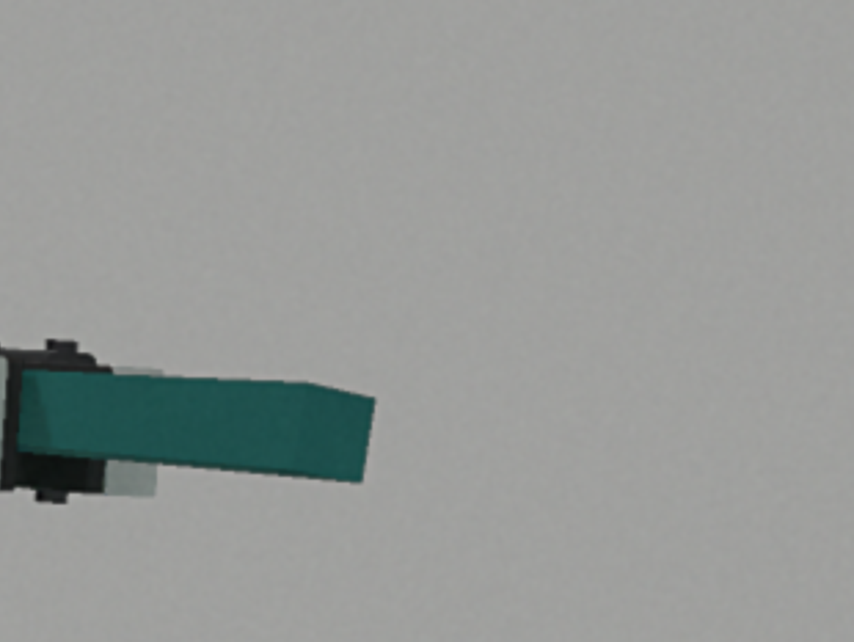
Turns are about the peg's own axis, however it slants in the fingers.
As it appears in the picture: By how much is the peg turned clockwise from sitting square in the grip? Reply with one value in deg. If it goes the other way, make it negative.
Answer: 7.3
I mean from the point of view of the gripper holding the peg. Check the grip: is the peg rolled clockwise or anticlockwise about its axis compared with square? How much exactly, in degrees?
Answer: anticlockwise, 7.3°
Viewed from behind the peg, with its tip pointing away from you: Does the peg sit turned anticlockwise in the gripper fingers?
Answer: yes
